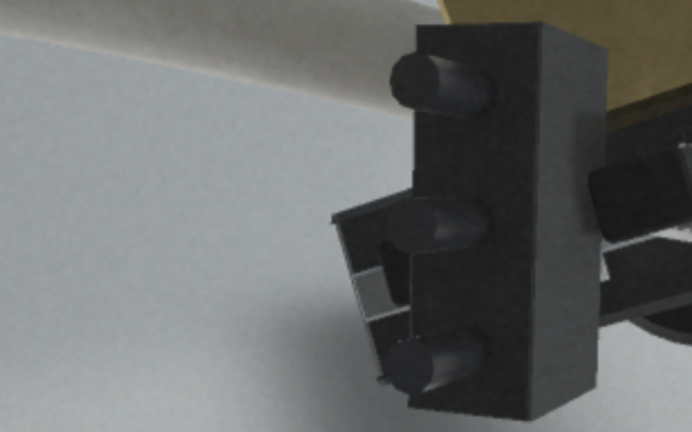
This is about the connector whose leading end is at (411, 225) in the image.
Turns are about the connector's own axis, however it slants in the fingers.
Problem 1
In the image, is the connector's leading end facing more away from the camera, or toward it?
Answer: Toward
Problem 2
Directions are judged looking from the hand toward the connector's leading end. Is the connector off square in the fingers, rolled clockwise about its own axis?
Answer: No
